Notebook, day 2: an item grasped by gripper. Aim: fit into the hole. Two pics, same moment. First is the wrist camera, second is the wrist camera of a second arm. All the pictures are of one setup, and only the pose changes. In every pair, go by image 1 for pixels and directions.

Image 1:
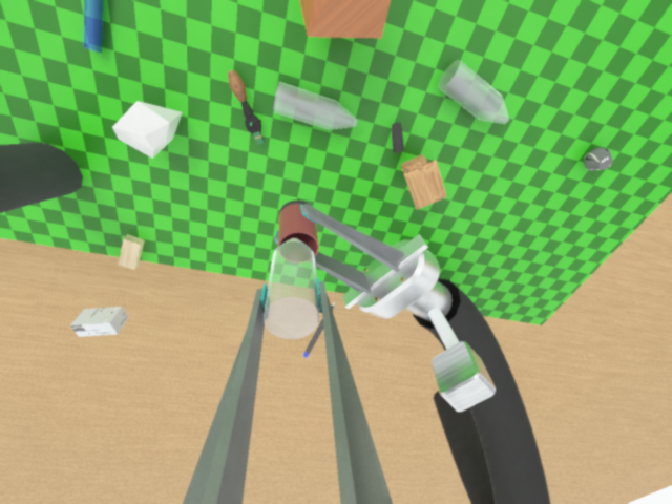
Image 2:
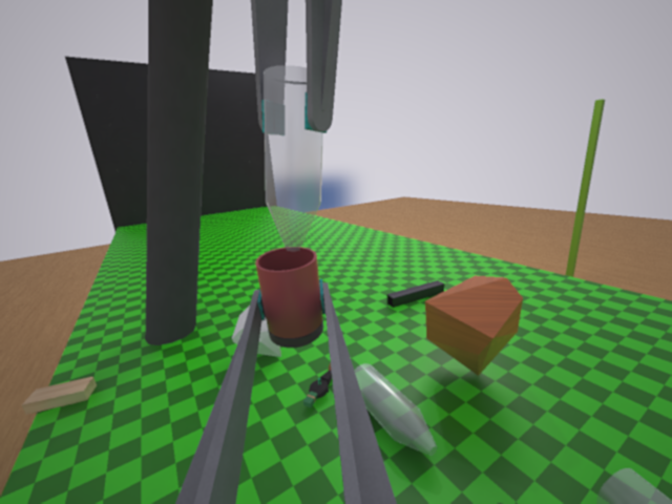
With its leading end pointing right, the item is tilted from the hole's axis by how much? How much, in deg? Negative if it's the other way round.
1.6

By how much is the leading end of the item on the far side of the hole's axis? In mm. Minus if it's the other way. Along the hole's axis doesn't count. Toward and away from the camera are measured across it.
-7

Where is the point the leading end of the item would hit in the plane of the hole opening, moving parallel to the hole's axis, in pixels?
(294, 240)

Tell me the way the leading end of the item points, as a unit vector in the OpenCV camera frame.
[-0.10, -0.49, 0.86]

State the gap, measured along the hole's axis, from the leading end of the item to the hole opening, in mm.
2

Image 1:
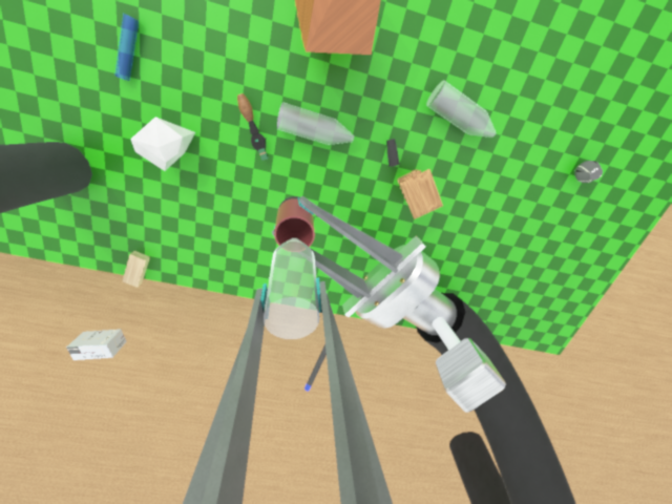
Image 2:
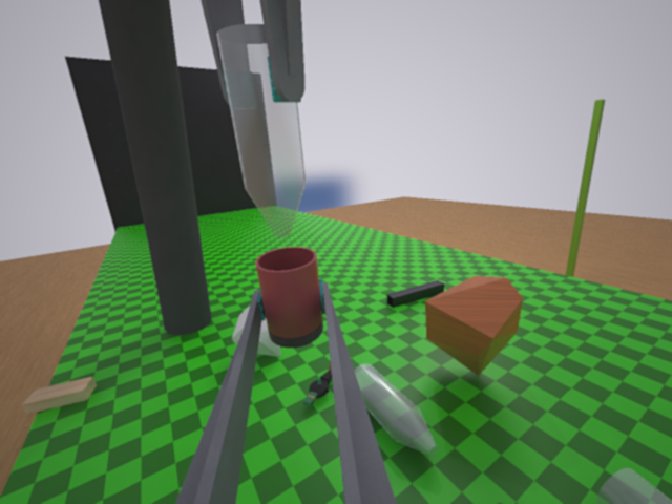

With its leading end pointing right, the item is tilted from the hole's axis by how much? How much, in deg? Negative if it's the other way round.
0.0

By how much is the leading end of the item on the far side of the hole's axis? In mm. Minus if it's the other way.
0

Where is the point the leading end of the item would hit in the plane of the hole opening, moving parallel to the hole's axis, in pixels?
(294, 234)

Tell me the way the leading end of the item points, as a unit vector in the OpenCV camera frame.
[-0.10, -0.49, 0.86]

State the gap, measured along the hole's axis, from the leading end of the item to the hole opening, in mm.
12

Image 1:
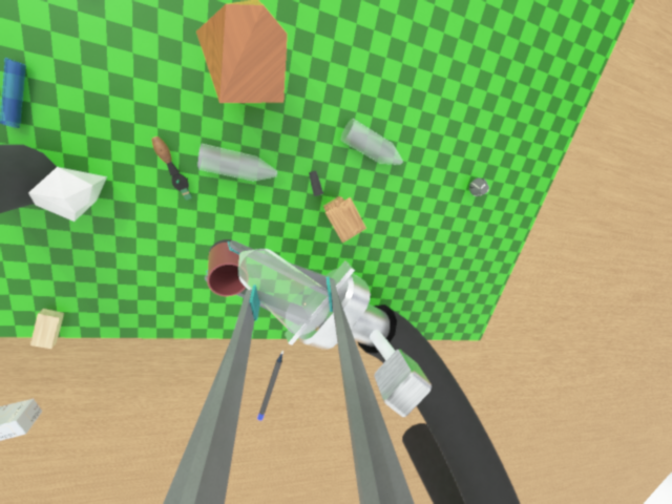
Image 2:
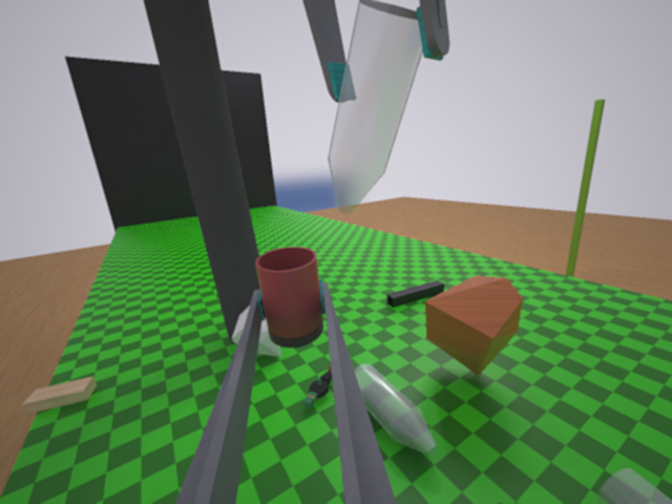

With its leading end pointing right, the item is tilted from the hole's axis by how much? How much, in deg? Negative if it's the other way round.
-19.2

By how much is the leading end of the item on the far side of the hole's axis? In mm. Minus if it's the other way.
-30

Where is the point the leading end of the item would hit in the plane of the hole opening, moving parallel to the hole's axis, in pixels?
(242, 244)

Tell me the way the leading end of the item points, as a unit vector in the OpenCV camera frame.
[-0.62, -0.33, 0.71]

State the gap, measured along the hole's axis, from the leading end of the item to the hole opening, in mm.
19

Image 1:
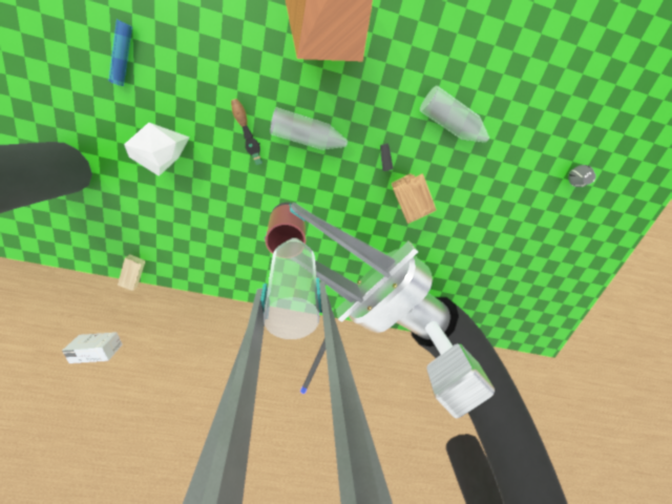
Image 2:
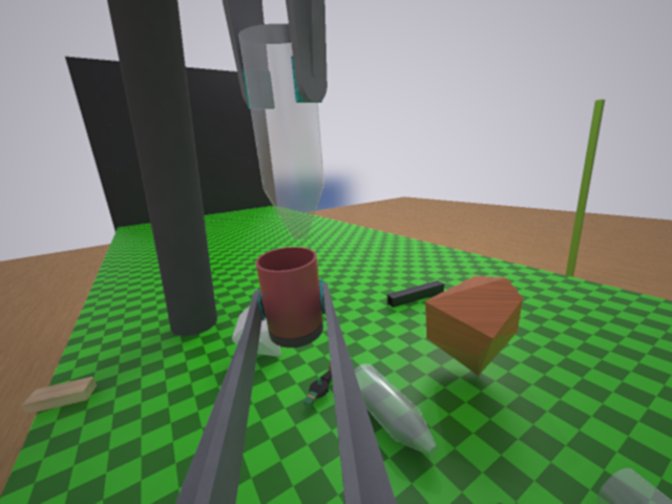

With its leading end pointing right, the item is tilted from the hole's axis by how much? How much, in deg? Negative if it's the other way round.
0.0

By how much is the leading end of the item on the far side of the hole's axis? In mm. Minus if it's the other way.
-6

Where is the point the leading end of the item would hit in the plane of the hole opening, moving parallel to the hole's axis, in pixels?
(294, 235)

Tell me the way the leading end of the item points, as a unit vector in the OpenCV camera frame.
[-0.10, -0.49, 0.86]

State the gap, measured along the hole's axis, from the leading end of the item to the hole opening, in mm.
11
